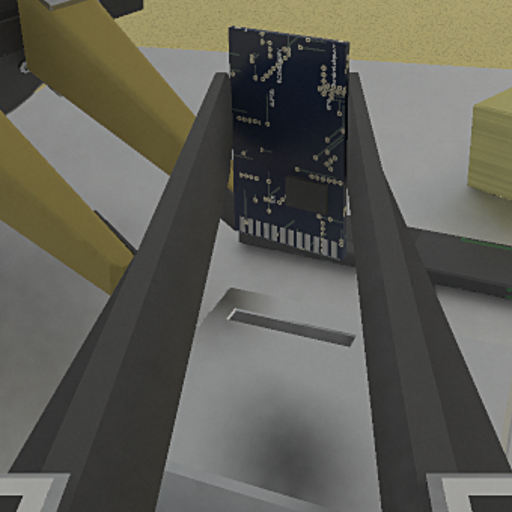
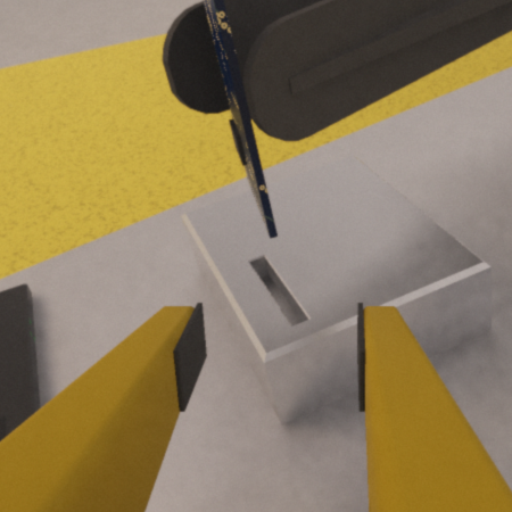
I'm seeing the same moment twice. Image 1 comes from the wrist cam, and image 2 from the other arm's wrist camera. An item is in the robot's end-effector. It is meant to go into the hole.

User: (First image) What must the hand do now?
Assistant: Roll the item 9.1° counterclockwise, as seen from its tail end. Move the item 0.9 mm to the far side. Then guide it straight in.
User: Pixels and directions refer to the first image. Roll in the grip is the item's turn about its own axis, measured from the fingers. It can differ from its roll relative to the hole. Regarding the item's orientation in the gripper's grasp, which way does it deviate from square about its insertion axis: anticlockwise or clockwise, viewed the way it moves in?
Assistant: Clockwise
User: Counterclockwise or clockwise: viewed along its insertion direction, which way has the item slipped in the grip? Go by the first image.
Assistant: It has slipped clockwise in the grip.
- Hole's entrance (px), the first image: (290, 326)
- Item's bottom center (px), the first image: (288, 244)
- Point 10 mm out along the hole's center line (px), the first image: (290, 287)
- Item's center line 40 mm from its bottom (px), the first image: (286, 61)
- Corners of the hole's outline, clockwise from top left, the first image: (235, 309), (354, 335), (349, 346), (228, 318)
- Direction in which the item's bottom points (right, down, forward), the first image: [0.00, 0.94, 0.33]
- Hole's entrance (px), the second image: (277, 287)
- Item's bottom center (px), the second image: (261, 206)
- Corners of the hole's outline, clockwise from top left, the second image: (249, 260), (264, 255), (309, 318), (292, 325)
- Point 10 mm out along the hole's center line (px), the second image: (268, 251)
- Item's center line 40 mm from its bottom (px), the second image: (215, 12)
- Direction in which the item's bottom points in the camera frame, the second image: [0.13, 0.80, 0.58]
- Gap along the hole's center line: 21.2 mm
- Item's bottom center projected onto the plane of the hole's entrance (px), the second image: (280, 286)
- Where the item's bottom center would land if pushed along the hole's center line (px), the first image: (289, 329)
